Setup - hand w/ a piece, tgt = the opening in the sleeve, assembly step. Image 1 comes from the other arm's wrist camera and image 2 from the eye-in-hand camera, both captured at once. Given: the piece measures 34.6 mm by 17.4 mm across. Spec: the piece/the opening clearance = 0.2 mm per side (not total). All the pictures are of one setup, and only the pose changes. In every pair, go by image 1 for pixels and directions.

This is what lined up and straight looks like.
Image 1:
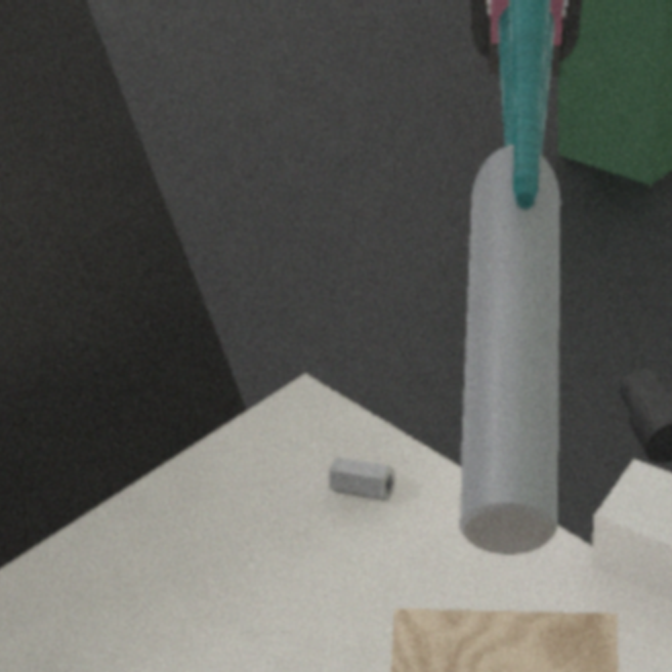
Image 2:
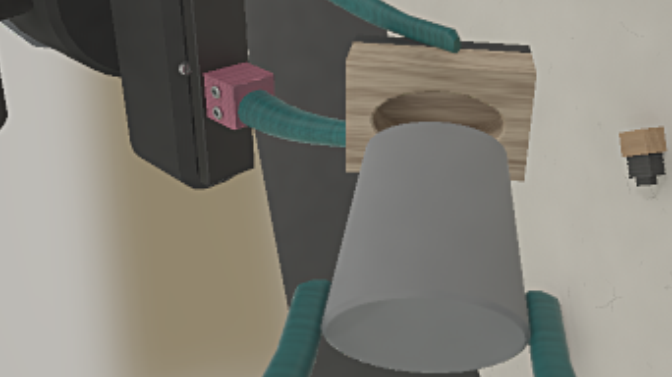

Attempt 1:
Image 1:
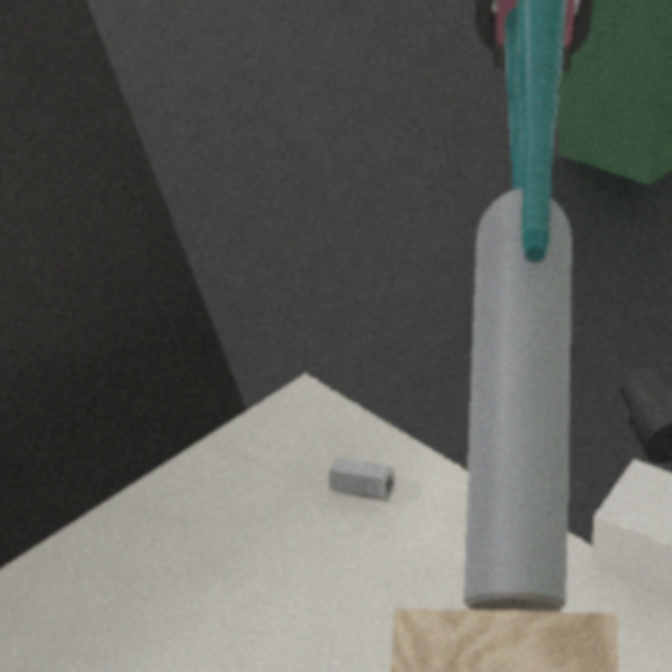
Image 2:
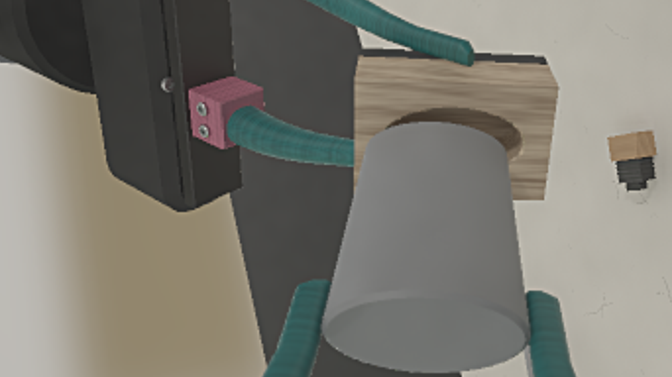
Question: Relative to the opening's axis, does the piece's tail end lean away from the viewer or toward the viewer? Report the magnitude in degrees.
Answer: toward, 3.0 degrees
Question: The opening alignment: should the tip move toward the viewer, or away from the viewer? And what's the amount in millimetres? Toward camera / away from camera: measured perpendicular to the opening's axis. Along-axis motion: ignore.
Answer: away, 4.3 mm
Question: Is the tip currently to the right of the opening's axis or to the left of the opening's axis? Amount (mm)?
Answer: right, 1.4 mm
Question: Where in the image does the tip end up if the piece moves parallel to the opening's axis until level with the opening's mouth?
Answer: [514, 629]

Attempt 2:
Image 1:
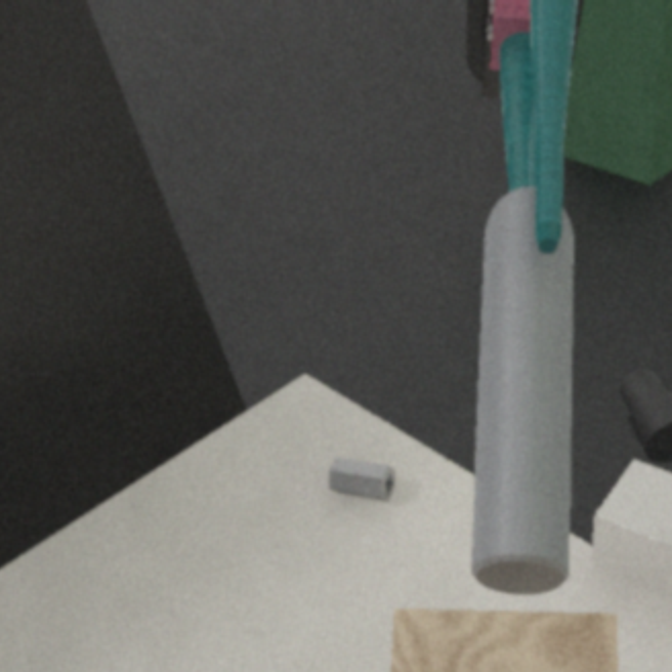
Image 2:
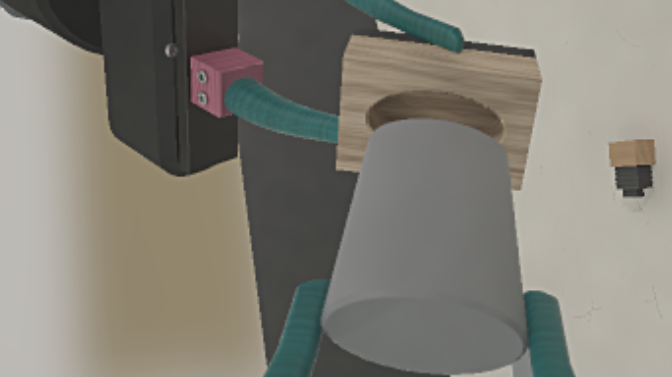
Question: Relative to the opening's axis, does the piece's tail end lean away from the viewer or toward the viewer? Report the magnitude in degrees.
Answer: toward, 0.3 degrees
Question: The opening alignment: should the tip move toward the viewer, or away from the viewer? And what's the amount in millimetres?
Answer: toward, 1.2 mm
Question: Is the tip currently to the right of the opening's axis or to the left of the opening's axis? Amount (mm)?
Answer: right, 2.3 mm
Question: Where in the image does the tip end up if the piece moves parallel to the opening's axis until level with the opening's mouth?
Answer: [518, 633]

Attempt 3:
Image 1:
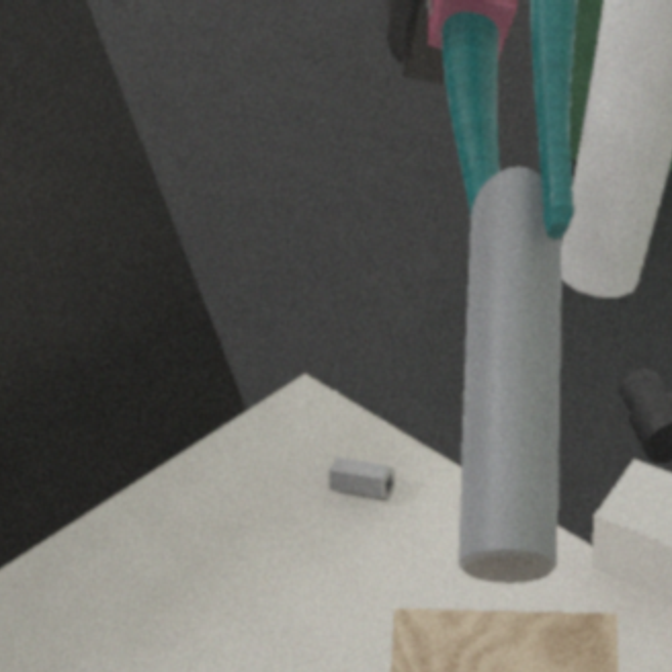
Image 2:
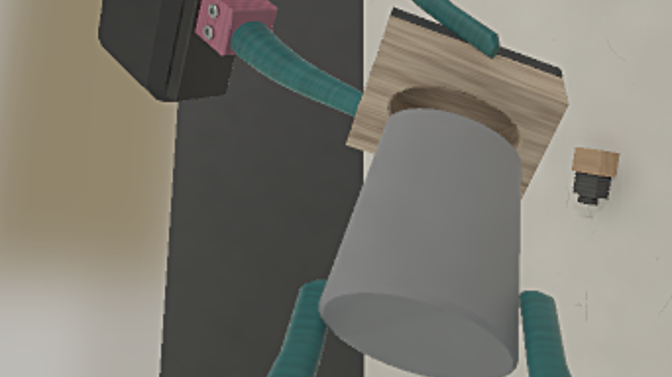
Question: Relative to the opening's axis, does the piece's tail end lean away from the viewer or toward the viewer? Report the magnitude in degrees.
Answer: toward, 3.1 degrees
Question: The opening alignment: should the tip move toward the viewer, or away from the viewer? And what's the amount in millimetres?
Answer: 0.0 mm
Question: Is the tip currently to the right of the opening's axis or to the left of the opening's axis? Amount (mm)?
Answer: 0.0 mm
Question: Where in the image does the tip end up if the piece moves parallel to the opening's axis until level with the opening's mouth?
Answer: [505, 632]
